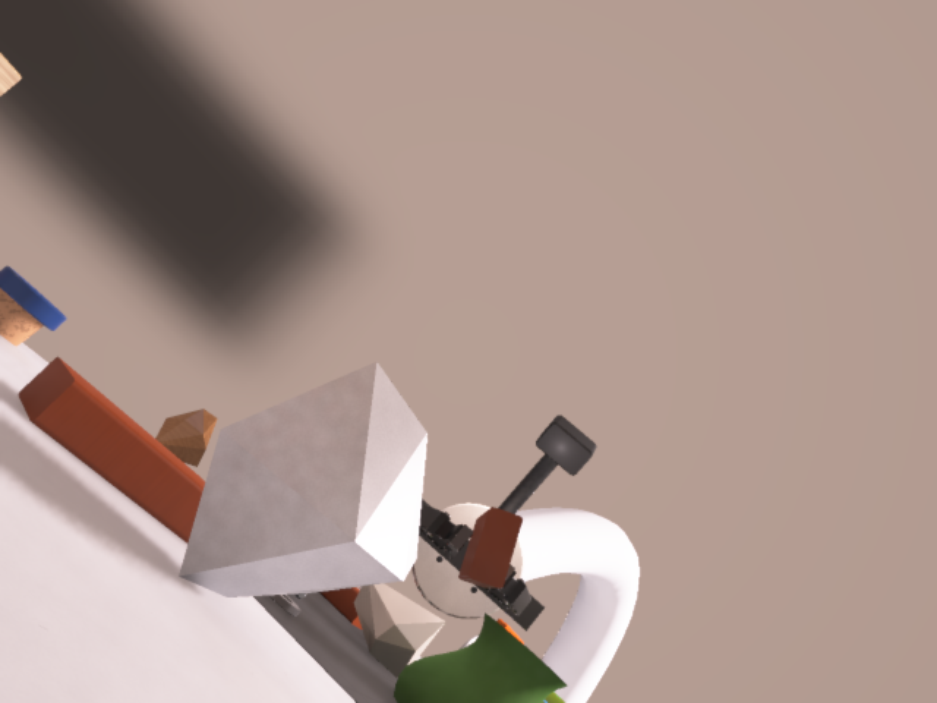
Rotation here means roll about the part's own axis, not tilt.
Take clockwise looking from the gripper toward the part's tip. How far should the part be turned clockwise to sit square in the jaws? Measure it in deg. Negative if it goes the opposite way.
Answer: -23
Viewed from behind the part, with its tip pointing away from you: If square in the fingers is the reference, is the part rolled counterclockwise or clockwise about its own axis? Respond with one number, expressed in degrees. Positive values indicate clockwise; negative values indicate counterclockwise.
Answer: 23
